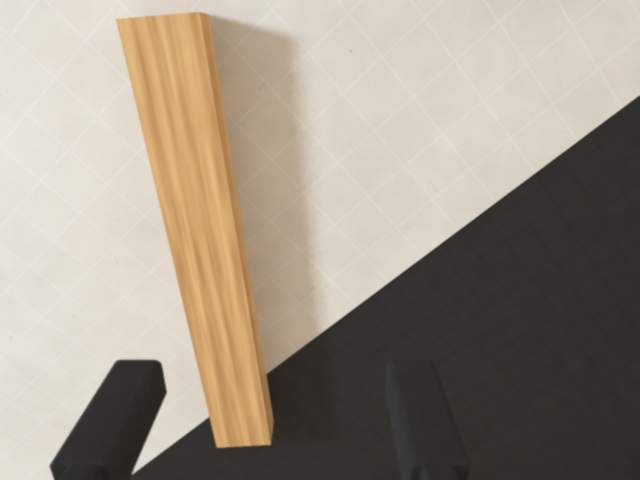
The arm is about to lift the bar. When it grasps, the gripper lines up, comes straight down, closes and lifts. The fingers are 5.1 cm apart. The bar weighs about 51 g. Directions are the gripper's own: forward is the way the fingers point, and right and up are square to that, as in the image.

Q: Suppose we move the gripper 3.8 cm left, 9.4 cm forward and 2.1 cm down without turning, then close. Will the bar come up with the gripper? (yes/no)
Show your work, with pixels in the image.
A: Open fingertips: [153, 267] and [268, 267]
Their height above the table: 0.6 cm
Way in: clear.
The fingers overlap it by 0.9 cm from their tips.
Width at the pads: 2.8 cm
Once gripped, the pads press on it head-on.
Weight: about 51 g
Center of mass: [213, 268], 0.0 cm horizontally from the middle of where it's gripped
The pads can hold that.
Answer: yes
